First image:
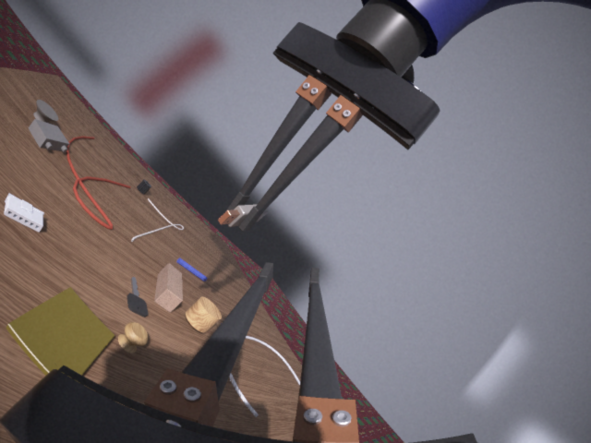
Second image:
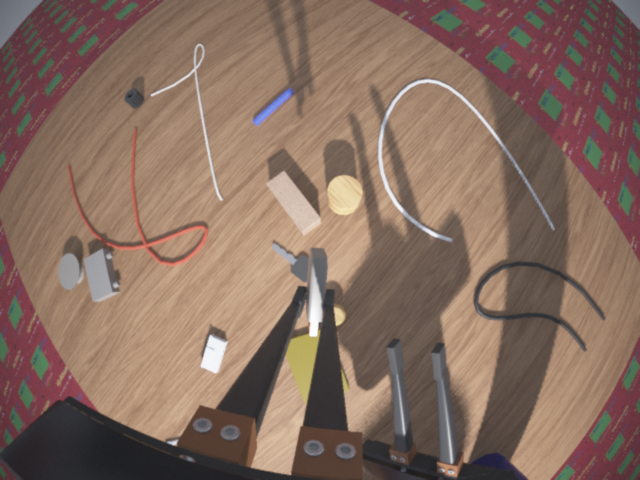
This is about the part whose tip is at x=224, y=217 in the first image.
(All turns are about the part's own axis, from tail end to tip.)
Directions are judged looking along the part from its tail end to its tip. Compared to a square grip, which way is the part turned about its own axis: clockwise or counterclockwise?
Counterclockwise
